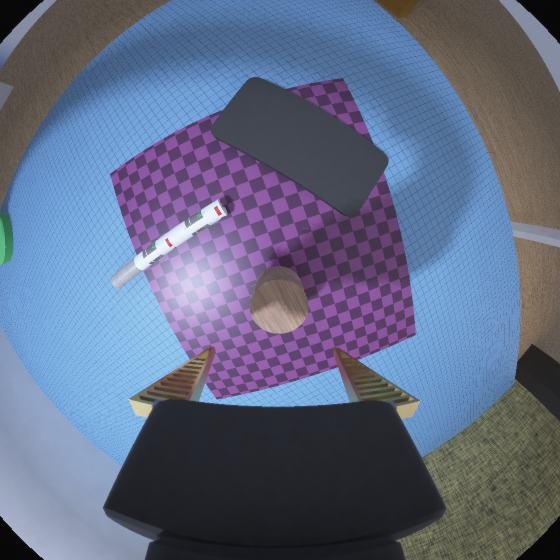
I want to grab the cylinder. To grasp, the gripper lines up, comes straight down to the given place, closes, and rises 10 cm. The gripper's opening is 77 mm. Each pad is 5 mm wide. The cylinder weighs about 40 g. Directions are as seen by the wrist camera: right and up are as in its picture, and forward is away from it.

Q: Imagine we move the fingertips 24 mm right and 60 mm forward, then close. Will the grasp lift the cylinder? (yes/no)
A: no

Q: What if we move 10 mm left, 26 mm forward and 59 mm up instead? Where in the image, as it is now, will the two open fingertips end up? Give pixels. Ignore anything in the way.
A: [211, 262] and [313, 263]

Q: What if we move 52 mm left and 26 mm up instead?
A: [145, 307] and [253, 311]

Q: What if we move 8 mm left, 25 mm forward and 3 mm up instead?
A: [214, 335] and [315, 337]

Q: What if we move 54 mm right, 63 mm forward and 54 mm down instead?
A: [292, 383] and [368, 378]

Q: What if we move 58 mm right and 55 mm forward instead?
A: [297, 332] and [378, 329]

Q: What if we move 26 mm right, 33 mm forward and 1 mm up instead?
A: [259, 337] and [355, 335]

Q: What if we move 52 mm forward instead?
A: [231, 332] and [320, 332]

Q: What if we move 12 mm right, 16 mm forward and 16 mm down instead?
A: [238, 364] and [343, 363]
